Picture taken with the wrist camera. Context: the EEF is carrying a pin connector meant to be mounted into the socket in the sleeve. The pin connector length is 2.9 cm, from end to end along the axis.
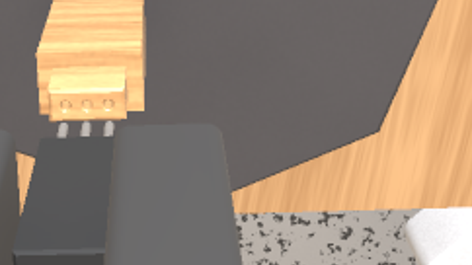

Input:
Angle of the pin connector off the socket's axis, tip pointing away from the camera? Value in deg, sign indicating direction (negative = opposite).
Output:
0
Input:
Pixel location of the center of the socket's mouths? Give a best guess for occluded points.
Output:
(86, 105)
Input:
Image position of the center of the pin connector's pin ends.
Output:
(86, 125)
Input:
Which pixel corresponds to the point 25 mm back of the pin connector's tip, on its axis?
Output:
(68, 247)
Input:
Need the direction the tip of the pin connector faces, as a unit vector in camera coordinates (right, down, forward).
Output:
[0.03, -0.20, 0.98]
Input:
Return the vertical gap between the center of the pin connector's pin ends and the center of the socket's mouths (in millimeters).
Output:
7.0 mm
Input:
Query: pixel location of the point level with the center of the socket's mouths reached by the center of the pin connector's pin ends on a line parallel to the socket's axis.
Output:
(90, 100)
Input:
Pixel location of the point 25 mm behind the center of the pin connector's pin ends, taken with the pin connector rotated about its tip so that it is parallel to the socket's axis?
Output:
(68, 247)
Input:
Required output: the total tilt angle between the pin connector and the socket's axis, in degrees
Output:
0 degrees
